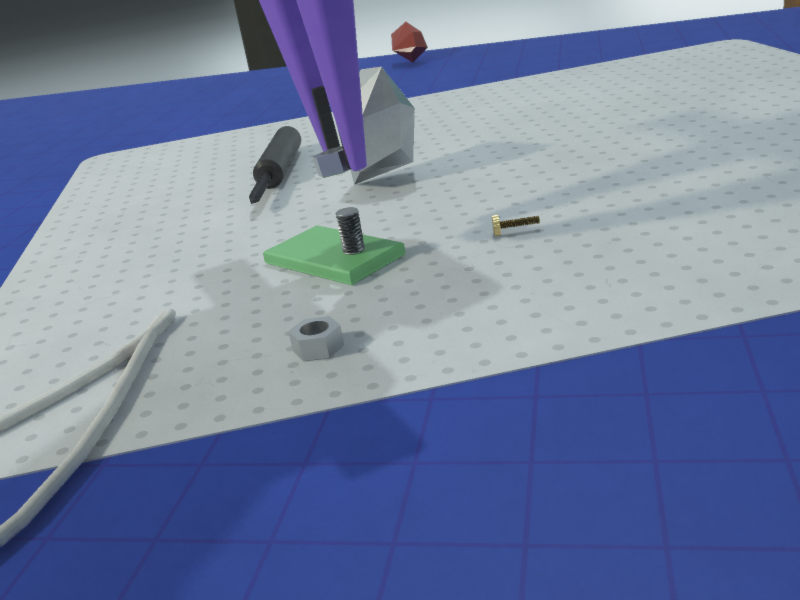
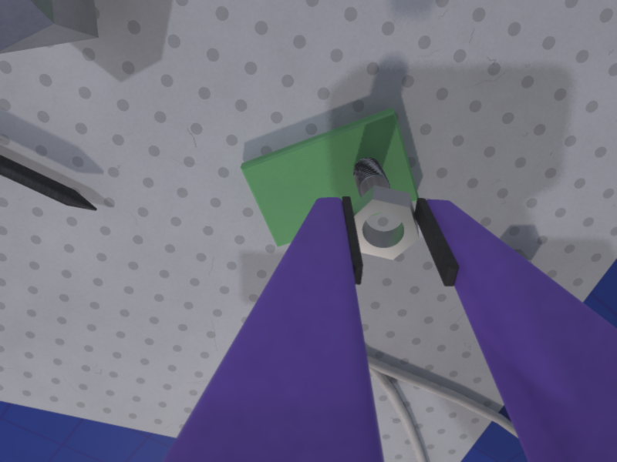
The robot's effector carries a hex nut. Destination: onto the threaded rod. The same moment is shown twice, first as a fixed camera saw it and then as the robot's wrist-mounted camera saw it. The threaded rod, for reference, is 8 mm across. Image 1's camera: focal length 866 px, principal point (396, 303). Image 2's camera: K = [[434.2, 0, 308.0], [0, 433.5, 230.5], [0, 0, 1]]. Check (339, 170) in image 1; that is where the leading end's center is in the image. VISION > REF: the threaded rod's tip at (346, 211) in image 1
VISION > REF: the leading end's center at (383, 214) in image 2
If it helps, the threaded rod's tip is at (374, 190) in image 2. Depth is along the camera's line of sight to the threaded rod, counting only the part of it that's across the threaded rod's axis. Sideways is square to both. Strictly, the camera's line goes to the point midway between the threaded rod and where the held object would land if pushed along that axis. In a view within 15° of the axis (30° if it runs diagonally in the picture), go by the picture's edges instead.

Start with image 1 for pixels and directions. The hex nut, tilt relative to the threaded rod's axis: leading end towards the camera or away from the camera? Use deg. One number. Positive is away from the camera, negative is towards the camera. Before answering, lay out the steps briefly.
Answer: If it were straight, the hex nut would be seen about 73° from end-on
It's seen about 82° from end-on
Its rear end leans 82 - 73 = 9° away from the camera, so its leading end points towards the camera
Final answer: -9
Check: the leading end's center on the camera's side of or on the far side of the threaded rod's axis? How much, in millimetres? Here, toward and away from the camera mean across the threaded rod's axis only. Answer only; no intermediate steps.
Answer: 0.0 mm
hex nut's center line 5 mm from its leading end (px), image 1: (334, 156)
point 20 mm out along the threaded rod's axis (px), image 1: (336, 152)
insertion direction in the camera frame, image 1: [0.14, 0.89, 0.43]
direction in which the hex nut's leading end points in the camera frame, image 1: [0.29, 0.91, 0.31]
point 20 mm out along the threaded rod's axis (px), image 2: (388, 226)
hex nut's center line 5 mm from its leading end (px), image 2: (383, 226)
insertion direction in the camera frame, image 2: [-0.01, -0.46, 0.89]
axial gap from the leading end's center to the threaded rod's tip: 13.9 mm
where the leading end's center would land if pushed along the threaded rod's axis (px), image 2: (374, 190)
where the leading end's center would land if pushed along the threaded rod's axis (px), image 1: (346, 211)
